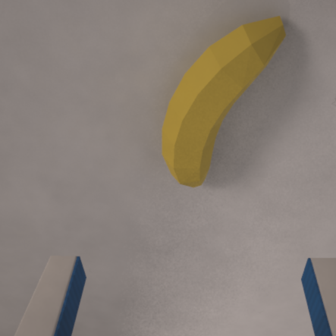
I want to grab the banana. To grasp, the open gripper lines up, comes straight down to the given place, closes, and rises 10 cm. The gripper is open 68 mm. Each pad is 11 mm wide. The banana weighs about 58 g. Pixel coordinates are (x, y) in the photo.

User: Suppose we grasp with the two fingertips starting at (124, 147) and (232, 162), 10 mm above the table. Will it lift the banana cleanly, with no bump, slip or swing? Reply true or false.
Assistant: true
